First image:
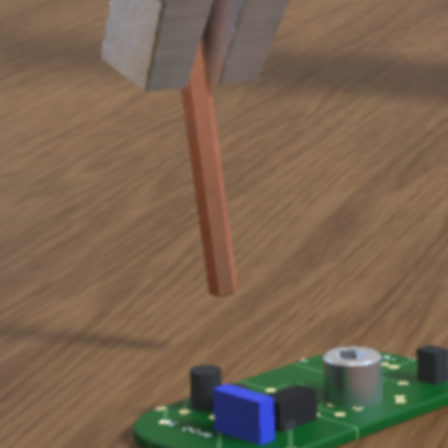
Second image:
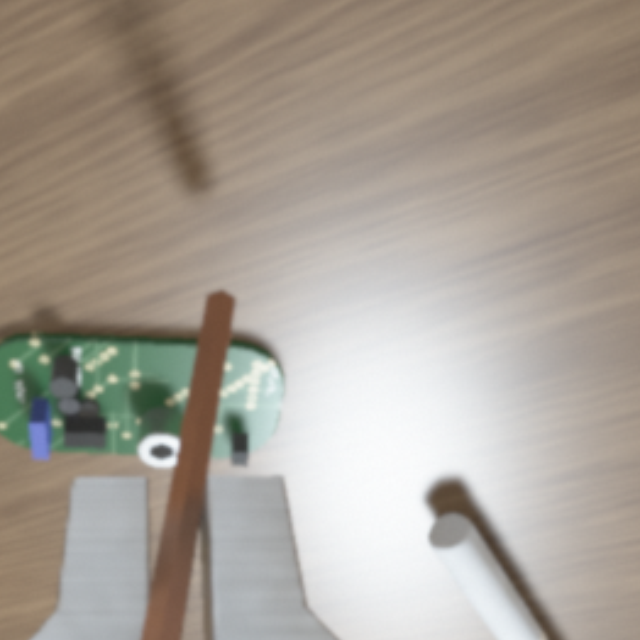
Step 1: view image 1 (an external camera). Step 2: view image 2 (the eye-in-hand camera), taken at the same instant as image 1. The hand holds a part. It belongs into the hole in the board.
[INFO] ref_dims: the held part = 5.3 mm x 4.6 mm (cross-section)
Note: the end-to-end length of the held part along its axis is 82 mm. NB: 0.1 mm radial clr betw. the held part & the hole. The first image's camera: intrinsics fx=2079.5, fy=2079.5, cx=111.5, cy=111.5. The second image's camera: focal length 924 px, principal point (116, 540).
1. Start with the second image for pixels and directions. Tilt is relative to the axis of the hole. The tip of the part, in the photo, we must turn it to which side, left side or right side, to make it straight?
left
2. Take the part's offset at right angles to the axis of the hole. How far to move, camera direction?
37.6 mm away from the camera.
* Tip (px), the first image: (223, 292)
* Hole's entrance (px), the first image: (352, 354)
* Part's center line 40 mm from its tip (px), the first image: (194, 74)
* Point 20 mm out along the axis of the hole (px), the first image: (348, 233)
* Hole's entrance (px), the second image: (161, 451)
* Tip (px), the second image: (221, 301)
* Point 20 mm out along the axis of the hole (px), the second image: (158, 534)
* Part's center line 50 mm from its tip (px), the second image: (176, 553)
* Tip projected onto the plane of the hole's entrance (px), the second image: (220, 294)
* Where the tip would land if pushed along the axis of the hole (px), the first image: (224, 301)
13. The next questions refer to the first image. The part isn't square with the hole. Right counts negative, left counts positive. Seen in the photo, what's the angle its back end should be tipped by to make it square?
-5°
